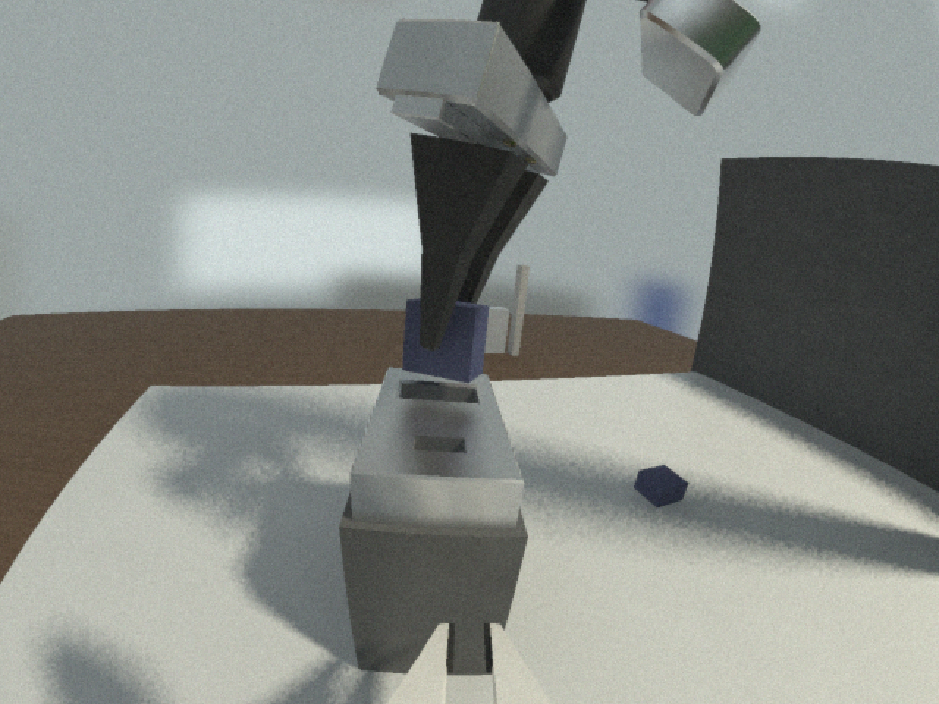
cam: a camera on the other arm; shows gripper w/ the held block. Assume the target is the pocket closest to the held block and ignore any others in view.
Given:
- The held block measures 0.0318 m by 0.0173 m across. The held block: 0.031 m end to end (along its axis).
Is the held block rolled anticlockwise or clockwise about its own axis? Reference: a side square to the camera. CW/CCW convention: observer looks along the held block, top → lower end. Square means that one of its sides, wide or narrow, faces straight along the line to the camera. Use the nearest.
Clockwise
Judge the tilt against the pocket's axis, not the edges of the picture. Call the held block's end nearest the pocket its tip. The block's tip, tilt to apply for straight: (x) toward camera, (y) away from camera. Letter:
y
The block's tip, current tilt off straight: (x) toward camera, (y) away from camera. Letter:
x
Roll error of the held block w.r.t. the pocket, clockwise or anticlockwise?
Clockwise
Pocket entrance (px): (439, 391)
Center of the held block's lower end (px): (442, 372)
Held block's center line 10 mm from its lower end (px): (444, 350)
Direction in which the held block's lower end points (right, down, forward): [-0.09, 0.97, 0.23]
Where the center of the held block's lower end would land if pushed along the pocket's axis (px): (441, 391)
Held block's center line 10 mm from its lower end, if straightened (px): (444, 350)
